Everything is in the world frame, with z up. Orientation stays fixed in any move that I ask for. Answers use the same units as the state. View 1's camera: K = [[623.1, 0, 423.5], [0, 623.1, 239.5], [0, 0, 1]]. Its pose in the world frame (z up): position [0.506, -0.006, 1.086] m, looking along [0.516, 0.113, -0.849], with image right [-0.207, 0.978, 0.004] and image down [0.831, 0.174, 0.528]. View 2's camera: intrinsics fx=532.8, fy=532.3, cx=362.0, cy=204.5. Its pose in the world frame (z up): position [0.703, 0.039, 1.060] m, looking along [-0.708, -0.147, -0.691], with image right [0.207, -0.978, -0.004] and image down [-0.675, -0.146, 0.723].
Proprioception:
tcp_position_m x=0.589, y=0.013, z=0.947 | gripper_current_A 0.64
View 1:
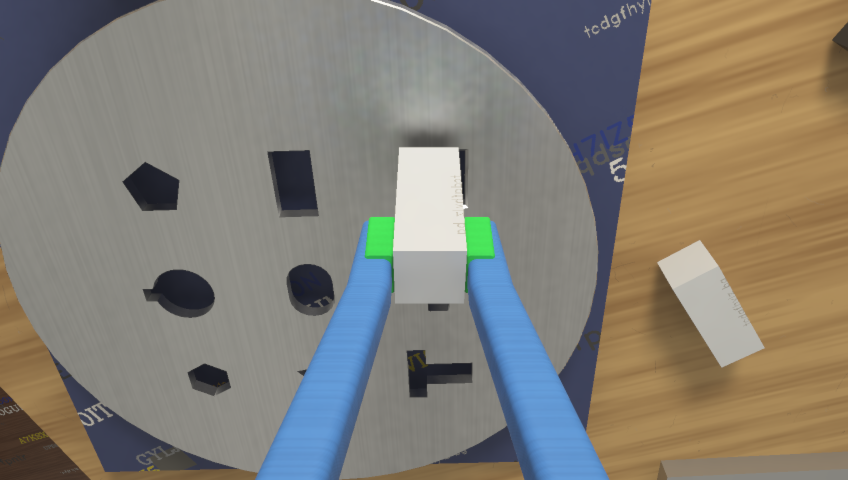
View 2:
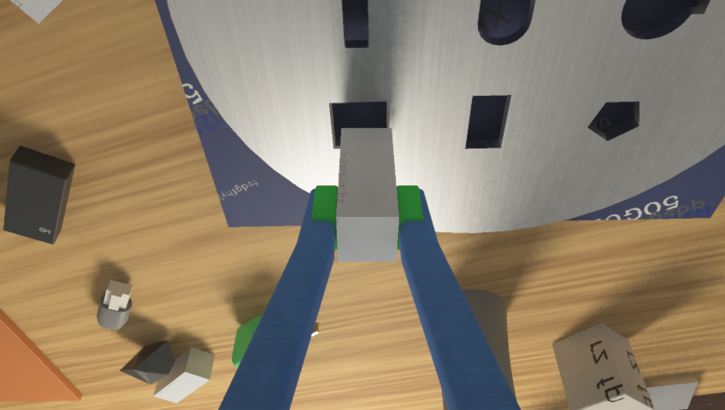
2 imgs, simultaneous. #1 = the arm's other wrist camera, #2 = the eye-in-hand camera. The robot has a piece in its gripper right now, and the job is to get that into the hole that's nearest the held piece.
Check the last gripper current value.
0.64 A
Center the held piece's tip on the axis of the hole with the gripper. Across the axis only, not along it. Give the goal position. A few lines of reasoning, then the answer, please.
Now at x=0.589, y=0.013, z=0.947
Move by x=0.005, y=0.003, z=0.000
x: 0.589 + 0.005 = 0.594
y: 0.013 + 0.003 = 0.016
z: 0.947 + 0.000 = 0.947
Answer: x=0.594, y=0.016, z=0.947
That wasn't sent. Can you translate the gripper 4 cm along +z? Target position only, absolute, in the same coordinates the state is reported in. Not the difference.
x=0.589, y=0.013, z=0.987
